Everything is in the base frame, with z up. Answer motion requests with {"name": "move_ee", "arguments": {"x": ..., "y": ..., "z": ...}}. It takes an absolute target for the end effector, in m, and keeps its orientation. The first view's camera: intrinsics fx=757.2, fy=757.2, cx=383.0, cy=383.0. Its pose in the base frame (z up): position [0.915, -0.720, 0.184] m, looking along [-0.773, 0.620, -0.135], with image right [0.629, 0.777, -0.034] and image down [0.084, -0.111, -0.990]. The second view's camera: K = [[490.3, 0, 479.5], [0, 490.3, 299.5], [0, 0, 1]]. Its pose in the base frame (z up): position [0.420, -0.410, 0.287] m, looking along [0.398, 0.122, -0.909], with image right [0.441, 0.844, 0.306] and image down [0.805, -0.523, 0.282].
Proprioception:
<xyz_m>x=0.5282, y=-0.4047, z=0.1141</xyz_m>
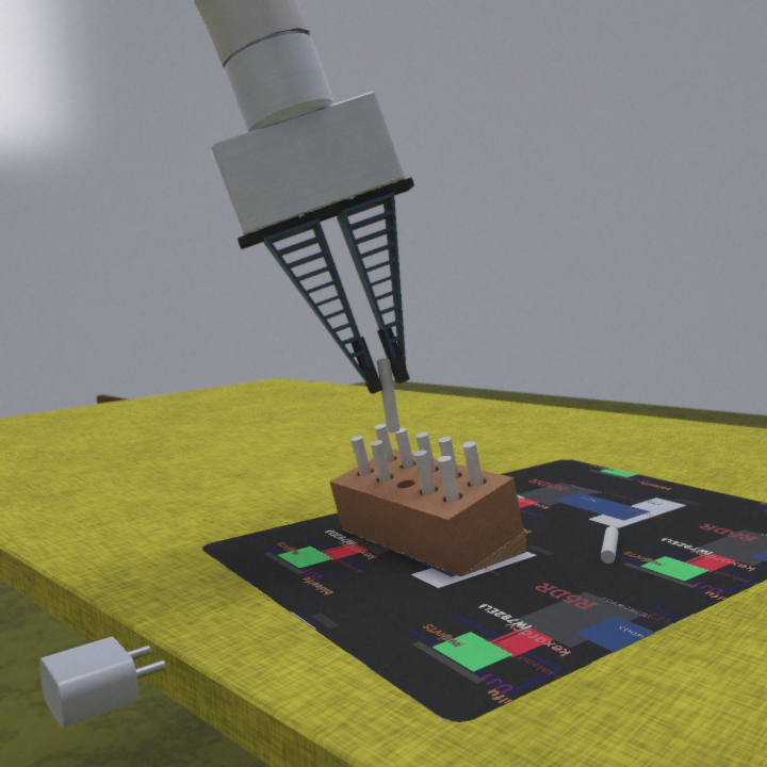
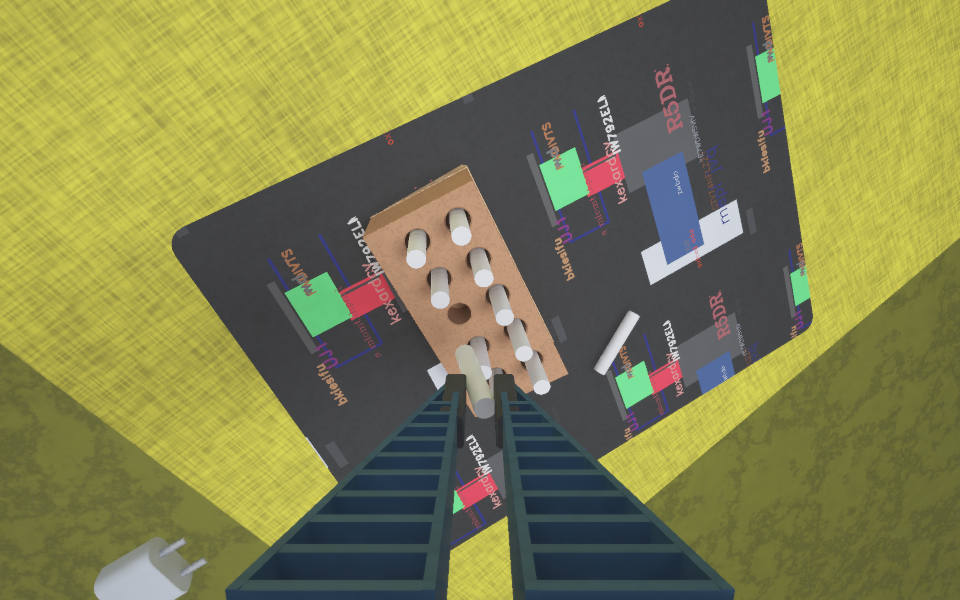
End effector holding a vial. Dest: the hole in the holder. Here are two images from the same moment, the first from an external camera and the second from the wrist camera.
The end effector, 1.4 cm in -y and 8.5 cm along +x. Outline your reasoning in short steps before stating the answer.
Now at x=0.5282, y=-0.4047, z=0.1141
Move by x=0.0850, y=-0.0140, z=0.0000
x: 0.5282 + 0.0850 = 0.6132
y: -0.4047 - 0.0140 = -0.4187
z: 0.1141 + 0.0000 = 0.1141
=> {"name": "move_ee", "arguments": {"x": 0.6132, "y": -0.4187, "z": 0.1141}}
